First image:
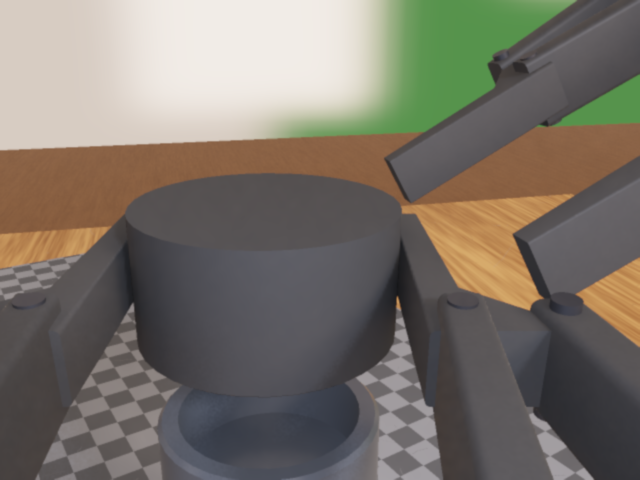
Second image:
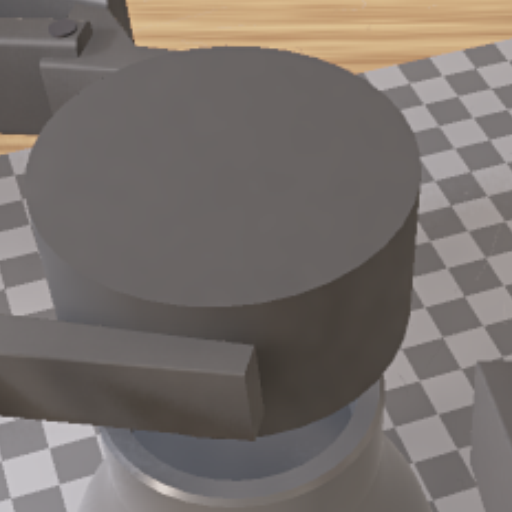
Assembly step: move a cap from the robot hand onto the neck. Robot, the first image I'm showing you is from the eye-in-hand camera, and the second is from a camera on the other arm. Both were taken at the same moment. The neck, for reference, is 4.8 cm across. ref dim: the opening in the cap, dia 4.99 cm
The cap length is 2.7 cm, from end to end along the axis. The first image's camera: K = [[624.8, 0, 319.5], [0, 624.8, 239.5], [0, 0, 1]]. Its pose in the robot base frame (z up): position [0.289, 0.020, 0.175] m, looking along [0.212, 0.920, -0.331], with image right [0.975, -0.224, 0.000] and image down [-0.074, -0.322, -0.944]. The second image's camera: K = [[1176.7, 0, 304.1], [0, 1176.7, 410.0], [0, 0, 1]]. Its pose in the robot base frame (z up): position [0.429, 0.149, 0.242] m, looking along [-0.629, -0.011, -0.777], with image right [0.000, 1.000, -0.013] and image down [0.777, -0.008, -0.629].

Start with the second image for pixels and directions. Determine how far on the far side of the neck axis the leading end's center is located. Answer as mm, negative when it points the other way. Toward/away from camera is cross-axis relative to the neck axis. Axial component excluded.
-0.3

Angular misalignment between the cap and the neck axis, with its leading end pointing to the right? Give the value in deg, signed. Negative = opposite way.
0.2

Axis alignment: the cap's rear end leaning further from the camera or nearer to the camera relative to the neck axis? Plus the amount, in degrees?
Nearer, 0.6 deg

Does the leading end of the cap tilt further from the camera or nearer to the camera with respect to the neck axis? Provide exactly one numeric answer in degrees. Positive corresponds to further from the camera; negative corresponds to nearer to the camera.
0.6
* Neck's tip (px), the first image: (269, 408)
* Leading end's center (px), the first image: (268, 326)
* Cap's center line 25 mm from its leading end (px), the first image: (266, 212)
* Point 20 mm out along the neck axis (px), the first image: (267, 326)
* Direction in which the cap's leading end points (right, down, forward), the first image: [-0.01, 0.94, 0.33]
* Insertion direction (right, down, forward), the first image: [0.00, 0.94, 0.33]
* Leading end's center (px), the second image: (235, 301)
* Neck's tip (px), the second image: (239, 383)
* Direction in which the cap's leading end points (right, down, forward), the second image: [0.02, 0.62, 0.78]
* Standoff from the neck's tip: 19.6 mm
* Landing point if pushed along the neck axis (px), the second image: (242, 384)
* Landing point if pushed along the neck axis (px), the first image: (270, 406)
